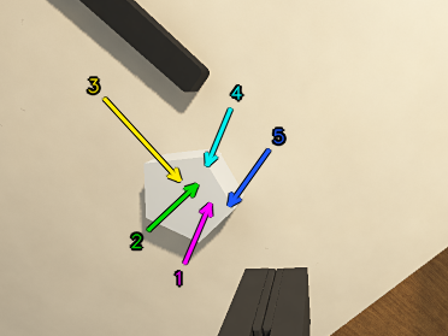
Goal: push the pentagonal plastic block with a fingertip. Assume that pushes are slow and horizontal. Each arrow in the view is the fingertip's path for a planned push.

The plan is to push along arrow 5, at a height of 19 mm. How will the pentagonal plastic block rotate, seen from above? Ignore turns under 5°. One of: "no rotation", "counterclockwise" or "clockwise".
clockwise
